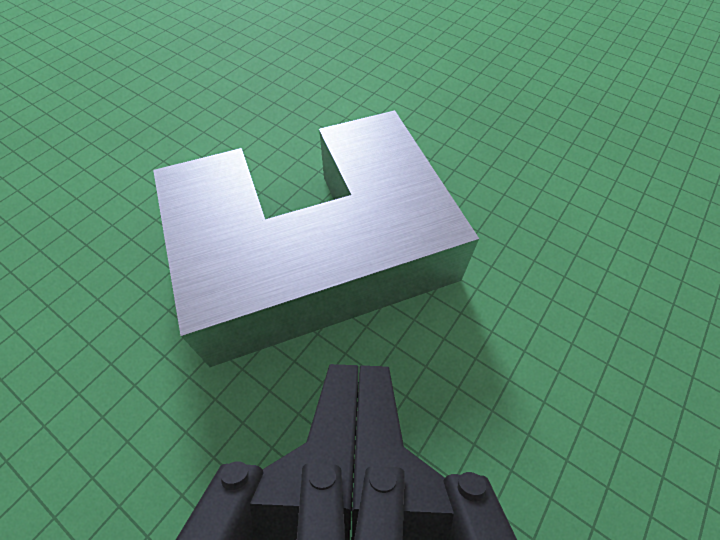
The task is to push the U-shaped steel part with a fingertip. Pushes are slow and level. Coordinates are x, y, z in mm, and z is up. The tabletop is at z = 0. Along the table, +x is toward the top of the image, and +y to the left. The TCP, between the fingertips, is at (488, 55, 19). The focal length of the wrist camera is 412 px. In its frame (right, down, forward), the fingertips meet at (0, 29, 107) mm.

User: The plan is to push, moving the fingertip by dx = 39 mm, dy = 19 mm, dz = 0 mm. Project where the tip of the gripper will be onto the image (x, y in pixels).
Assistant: (296, 257)

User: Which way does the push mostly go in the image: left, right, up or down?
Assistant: up

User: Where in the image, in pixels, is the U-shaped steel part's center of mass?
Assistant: (313, 233)

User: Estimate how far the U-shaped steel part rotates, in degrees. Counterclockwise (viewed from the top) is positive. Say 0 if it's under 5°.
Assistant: -17

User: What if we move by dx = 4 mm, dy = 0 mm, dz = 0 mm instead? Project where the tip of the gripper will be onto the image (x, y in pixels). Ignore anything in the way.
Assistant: (358, 367)

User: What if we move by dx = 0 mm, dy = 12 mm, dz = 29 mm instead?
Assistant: (298, 340)

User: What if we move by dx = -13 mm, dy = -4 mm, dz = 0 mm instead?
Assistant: (376, 437)
